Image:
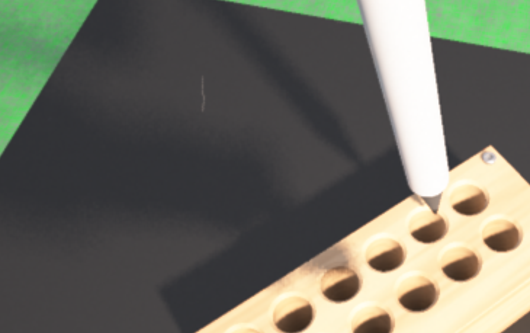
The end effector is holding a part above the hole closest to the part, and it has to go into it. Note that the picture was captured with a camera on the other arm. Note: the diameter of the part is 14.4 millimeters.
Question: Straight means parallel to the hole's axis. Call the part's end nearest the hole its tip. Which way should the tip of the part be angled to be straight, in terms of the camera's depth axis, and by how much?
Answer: Toward the camera, 7°
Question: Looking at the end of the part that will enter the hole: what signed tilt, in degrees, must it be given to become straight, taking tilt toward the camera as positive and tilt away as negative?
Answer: 7°
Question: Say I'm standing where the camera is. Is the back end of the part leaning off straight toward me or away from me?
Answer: Toward
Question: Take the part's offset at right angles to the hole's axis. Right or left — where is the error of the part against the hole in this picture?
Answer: Right
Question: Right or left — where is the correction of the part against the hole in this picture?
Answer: Left
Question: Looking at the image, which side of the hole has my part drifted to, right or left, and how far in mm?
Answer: Right, 3.4 mm
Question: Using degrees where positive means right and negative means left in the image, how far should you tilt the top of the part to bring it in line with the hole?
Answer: 6°
